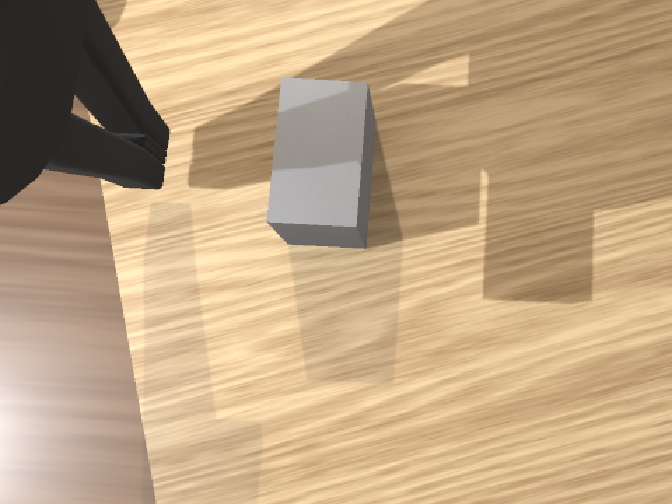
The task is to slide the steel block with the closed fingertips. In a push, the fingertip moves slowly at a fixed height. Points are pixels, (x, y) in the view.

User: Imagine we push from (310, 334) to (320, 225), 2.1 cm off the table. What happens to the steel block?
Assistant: It slides along with almost no turn.
